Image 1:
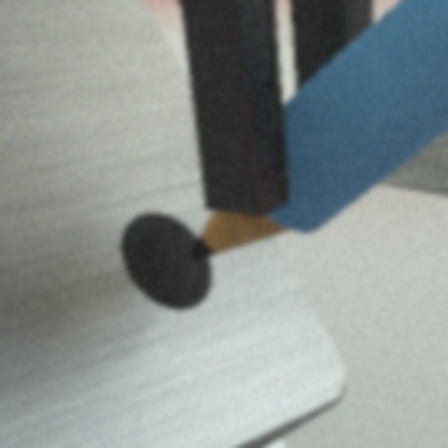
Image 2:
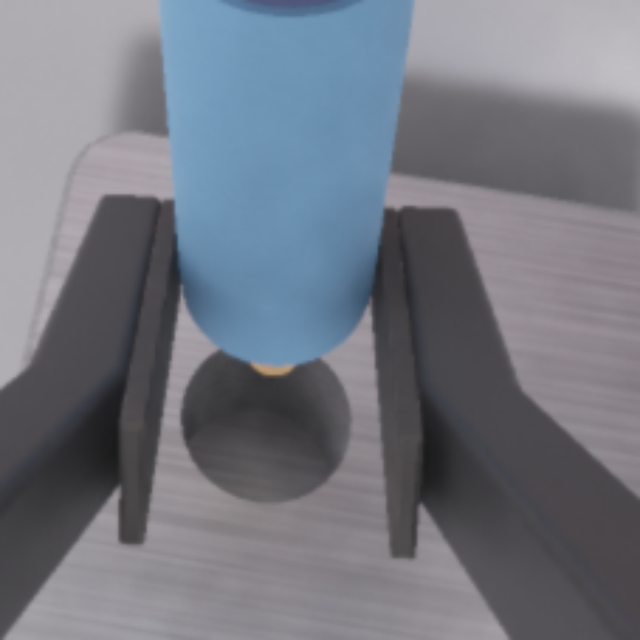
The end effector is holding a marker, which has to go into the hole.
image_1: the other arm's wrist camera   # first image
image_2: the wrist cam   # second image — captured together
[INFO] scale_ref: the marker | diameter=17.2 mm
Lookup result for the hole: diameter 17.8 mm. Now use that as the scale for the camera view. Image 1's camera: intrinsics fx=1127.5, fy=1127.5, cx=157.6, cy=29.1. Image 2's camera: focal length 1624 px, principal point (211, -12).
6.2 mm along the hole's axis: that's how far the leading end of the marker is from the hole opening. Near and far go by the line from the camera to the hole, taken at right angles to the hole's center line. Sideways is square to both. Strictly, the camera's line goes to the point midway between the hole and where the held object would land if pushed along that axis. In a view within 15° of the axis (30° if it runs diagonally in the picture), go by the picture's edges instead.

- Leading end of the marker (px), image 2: (272, 372)

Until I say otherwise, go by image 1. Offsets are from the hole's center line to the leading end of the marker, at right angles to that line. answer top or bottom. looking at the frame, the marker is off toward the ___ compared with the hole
bottom

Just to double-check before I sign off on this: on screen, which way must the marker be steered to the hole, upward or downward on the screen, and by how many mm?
Upward, 2.4 mm
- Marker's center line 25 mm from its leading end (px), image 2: (276, 266)
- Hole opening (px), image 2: (266, 417)
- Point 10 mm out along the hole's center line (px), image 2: (273, 381)
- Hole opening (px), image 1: (167, 259)
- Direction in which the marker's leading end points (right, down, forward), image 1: [-0.55, 0.59, 0.59]
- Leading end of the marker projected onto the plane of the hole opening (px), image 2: (268, 395)
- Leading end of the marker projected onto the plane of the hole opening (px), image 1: (174, 273)
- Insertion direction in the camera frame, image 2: [-0.04, 0.57, 0.82]

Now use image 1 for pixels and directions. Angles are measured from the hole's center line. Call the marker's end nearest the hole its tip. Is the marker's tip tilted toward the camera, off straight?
Yes.
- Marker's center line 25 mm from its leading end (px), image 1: (291, 175)
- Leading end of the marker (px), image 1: (194, 255)
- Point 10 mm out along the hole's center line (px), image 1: (200, 231)

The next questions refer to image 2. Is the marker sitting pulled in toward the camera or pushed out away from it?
Pushed out away from the camera, 2.4 mm.
